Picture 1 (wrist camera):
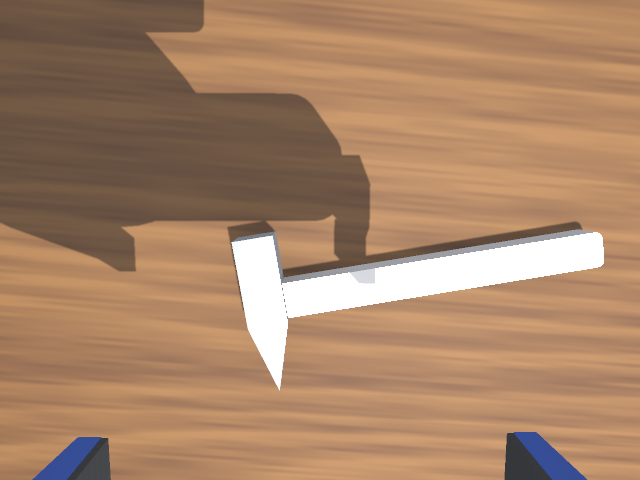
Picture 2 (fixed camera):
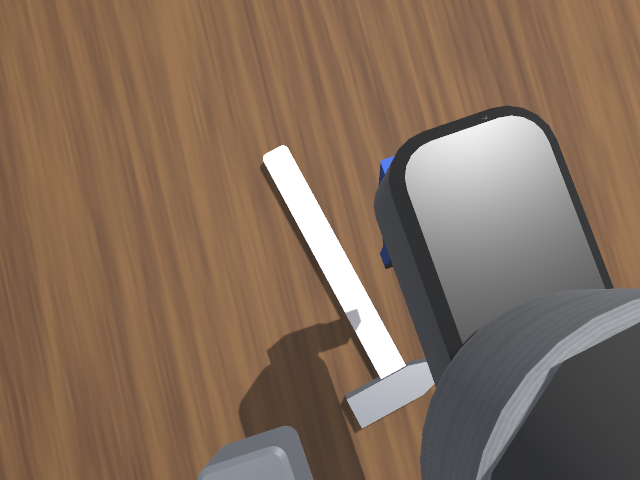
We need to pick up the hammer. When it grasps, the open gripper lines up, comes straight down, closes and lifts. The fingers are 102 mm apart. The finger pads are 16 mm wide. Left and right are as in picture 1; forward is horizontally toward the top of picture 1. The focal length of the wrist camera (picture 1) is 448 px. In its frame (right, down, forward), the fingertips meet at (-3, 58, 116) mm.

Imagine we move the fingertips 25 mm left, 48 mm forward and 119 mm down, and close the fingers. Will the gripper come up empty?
No.
